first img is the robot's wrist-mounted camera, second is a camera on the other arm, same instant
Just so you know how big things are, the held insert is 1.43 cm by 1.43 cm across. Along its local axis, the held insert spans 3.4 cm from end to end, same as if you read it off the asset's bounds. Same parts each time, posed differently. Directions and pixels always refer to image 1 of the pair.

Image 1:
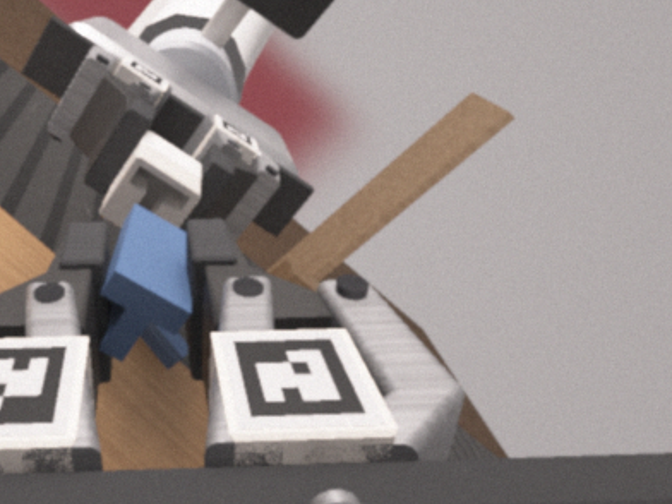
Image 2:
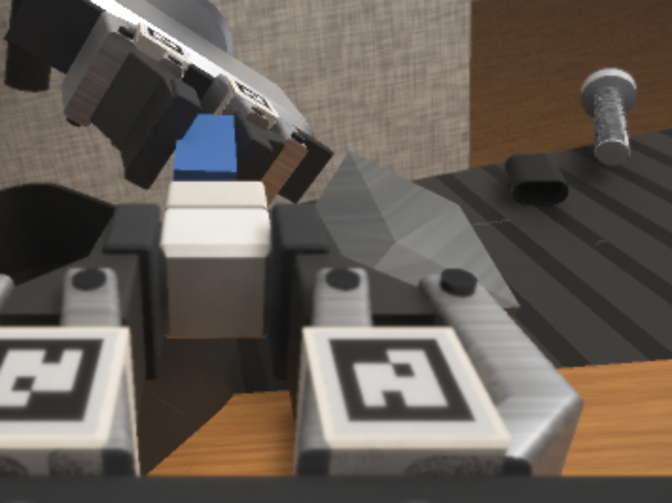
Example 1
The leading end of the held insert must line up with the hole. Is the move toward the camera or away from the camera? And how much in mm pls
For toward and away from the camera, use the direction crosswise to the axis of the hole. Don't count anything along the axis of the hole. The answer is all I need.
Toward, 3 mm
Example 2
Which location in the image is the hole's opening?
x=149, y=204

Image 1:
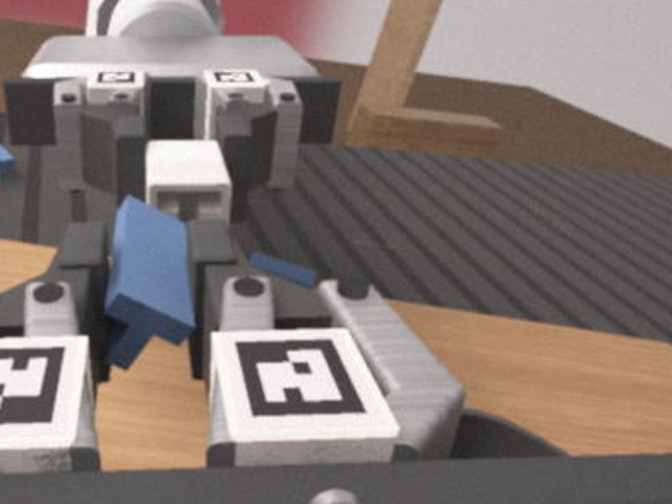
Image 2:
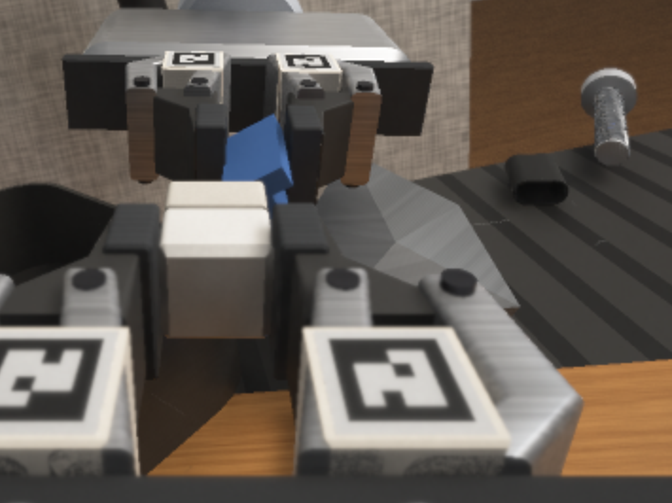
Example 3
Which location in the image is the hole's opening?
x=188, y=219
